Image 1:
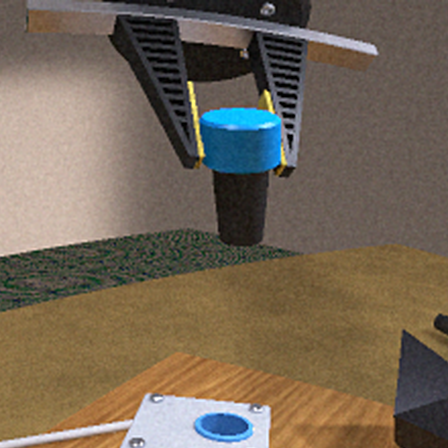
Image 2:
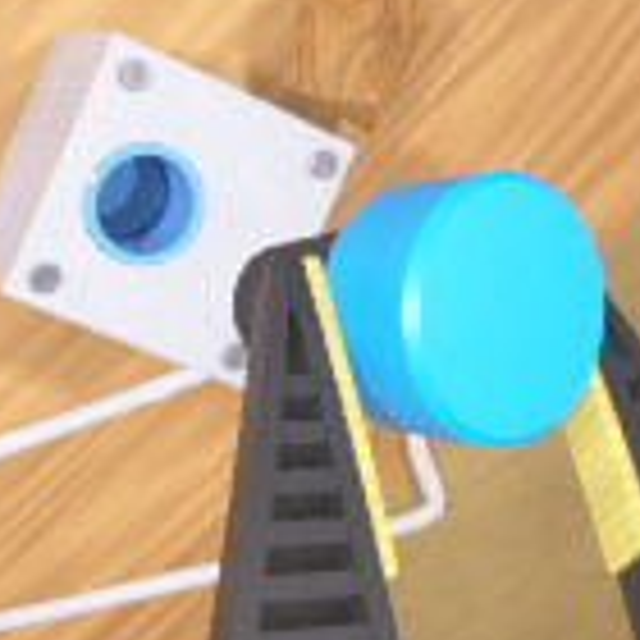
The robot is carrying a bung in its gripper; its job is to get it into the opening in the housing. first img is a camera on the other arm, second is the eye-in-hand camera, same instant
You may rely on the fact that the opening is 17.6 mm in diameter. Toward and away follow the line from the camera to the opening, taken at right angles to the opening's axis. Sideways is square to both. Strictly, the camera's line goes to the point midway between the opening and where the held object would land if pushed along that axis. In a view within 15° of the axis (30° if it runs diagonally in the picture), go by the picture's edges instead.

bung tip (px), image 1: (241, 237)
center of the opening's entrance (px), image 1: (224, 424)
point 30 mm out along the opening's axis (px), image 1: (230, 346)
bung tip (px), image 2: (285, 304)
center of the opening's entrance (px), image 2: (145, 205)
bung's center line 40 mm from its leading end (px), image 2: (512, 309)
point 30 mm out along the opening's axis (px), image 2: (198, 238)
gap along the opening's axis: 67.5 mm
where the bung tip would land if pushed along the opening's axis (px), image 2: (138, 209)
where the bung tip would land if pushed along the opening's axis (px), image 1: (227, 423)
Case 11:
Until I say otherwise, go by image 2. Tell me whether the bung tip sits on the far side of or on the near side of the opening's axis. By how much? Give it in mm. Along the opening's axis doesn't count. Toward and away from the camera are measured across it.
near side, 0.8 mm
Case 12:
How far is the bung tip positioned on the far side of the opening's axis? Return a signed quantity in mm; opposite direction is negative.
-0.8
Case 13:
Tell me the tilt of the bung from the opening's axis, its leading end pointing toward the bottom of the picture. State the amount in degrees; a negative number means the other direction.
15.3
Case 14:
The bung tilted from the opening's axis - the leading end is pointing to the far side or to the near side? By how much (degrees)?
near side, 0.3°
